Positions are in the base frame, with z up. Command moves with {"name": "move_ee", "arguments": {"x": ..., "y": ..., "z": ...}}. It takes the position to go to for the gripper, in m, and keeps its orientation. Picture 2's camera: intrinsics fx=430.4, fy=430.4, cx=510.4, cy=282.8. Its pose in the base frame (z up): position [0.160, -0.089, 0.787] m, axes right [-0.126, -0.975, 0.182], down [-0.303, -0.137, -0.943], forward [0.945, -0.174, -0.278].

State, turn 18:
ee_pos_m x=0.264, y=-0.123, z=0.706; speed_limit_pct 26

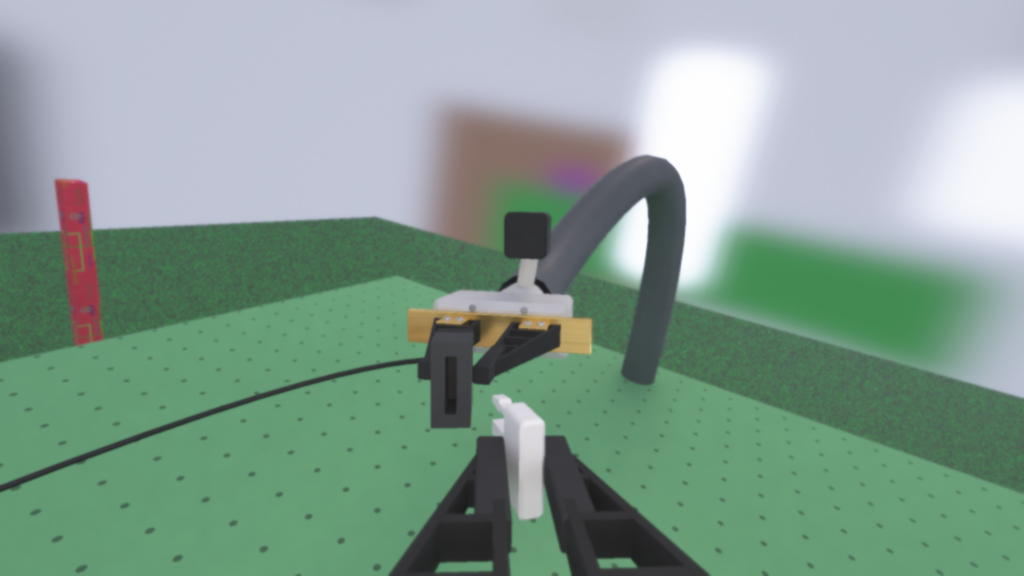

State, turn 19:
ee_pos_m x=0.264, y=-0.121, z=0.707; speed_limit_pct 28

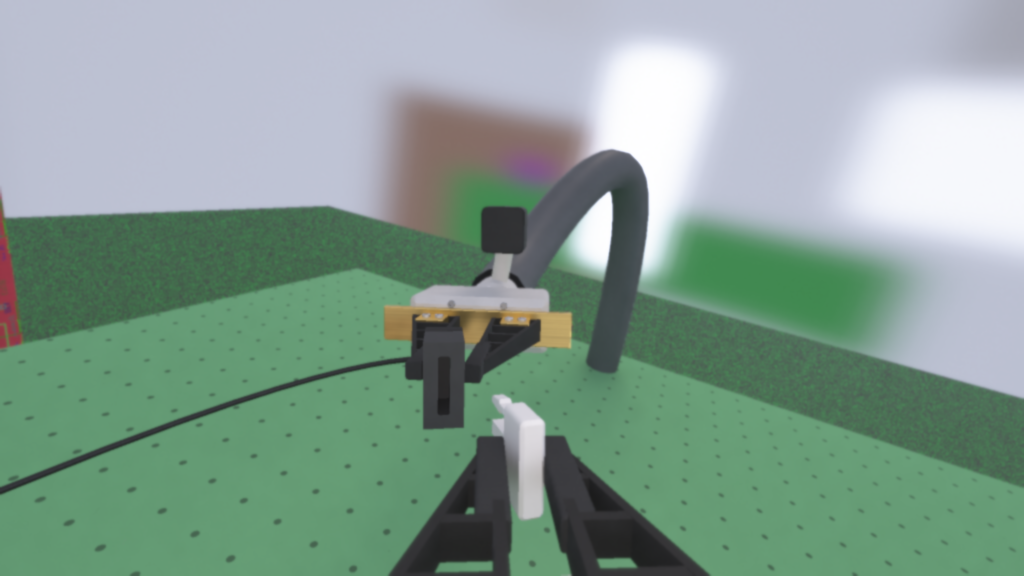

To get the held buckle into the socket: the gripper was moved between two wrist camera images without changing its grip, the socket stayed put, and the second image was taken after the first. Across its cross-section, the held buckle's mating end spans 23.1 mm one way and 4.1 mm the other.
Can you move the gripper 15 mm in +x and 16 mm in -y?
{"name": "move_ee", "arguments": {"x": 0.279, "y": -0.137, "z": 0.707}}

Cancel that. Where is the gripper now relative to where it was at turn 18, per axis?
x=0.000, y=0.002, z=0.001
